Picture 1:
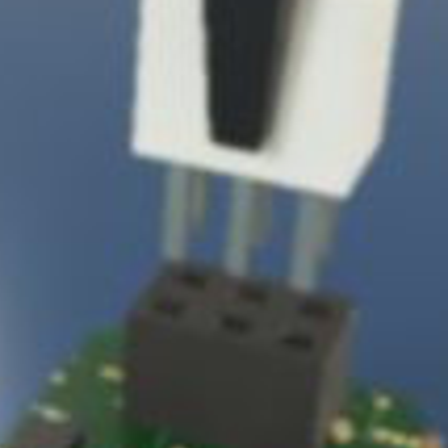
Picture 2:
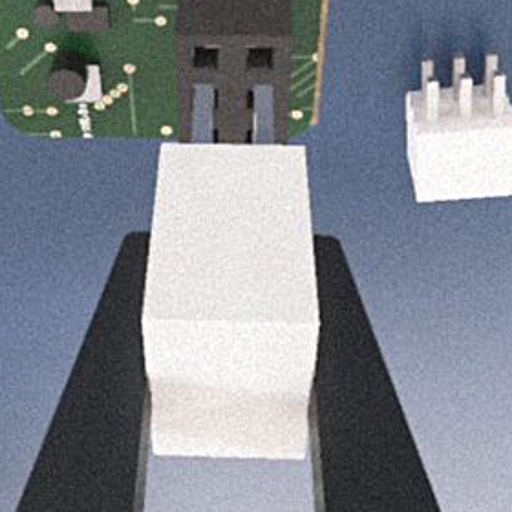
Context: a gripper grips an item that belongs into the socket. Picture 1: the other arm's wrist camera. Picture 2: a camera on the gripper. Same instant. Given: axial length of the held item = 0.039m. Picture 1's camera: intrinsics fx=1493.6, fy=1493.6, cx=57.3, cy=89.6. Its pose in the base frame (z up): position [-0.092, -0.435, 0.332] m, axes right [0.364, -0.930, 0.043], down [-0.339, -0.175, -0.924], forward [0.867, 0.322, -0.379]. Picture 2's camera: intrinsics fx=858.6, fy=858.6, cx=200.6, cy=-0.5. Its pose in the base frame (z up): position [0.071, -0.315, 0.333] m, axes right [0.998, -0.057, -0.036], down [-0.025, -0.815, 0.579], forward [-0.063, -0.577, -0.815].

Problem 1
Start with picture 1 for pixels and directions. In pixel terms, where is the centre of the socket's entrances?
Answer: (243,306)
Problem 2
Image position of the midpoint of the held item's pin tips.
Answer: (247,256)
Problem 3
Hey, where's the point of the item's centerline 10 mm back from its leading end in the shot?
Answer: (254,182)
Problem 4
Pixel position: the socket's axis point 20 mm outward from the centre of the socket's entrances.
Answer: (258,160)
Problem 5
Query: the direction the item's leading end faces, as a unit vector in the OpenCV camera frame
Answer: [-0.04, 0.92, 0.38]
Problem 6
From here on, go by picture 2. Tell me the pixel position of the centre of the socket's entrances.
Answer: (232,101)
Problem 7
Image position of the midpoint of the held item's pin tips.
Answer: (232,134)
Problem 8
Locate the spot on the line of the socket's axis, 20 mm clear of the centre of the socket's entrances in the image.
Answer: (231,205)
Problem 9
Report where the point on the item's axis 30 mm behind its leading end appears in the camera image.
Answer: (230,320)
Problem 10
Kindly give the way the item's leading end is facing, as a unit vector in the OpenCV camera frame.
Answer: [0.04, -0.57, 0.82]
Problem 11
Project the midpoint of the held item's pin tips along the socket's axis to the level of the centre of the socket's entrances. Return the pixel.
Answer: (233,100)
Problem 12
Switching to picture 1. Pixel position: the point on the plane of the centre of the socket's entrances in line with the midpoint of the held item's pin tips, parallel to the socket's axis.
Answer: (242,306)
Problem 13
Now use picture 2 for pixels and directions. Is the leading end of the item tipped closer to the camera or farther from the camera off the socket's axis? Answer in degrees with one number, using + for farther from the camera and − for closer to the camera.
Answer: 0.4
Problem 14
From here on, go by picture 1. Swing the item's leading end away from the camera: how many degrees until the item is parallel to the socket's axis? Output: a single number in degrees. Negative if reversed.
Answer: -0.1
